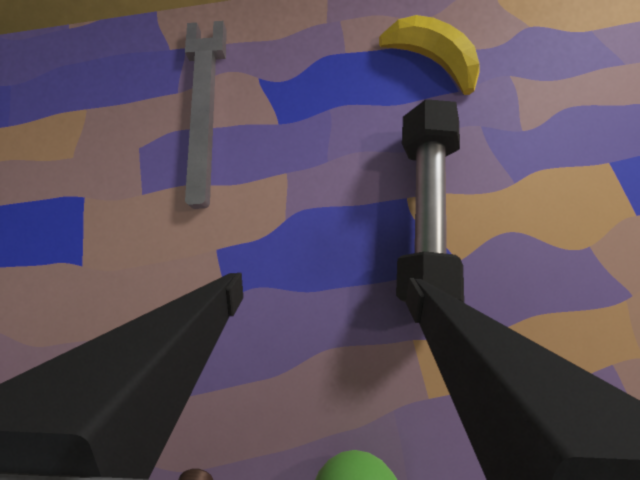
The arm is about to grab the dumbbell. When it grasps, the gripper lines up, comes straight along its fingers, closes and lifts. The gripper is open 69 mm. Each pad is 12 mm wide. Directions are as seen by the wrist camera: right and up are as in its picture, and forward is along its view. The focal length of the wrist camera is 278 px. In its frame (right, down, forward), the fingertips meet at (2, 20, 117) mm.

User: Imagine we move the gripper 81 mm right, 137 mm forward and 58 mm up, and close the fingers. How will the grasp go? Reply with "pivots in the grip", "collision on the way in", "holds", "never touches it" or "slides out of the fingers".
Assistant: holds

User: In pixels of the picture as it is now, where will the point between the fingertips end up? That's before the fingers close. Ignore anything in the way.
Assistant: (411, 198)
